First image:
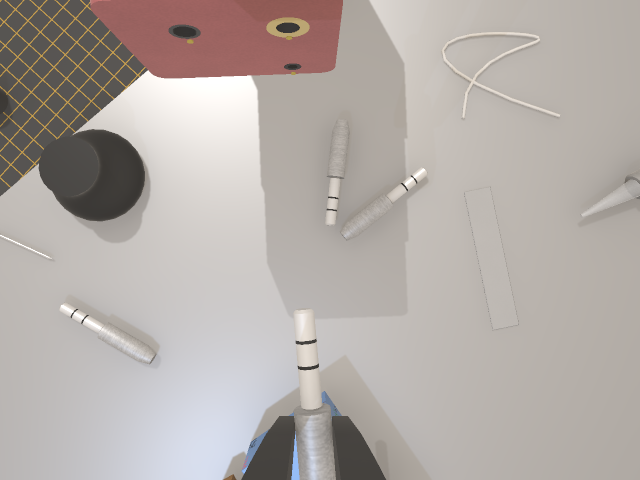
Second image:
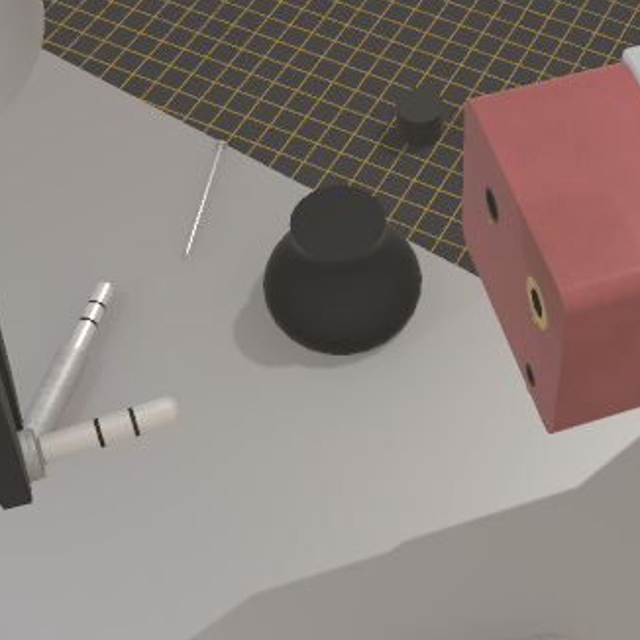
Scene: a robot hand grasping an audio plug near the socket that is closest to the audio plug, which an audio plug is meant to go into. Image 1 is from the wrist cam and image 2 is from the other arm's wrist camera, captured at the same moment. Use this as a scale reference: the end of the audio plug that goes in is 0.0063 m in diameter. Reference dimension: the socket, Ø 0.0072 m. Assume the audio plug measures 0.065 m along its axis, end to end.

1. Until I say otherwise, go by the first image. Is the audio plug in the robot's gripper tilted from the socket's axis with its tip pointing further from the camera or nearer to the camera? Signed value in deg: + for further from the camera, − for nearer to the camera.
0.2

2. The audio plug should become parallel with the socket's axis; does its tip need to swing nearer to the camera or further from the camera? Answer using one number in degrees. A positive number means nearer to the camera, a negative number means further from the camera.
0.2
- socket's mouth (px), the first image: x=287, y=27
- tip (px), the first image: x=303, y=309
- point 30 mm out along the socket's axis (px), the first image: x=291, y=127
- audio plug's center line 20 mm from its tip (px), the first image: x=309, y=375
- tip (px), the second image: x=177, y=407
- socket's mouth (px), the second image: x=536, y=302
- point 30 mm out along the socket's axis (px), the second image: x=413, y=337
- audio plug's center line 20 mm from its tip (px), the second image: x=85, y=437
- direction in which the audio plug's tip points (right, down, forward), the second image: [0.92, -0.27, 0.27]
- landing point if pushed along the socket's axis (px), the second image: x=538, y=307
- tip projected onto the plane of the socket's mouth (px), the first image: x=292, y=27

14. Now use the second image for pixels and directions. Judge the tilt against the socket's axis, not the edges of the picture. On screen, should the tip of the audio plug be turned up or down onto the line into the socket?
down

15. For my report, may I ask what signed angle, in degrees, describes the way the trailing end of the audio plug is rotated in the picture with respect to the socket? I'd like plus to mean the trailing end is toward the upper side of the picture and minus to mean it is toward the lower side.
-2.3°
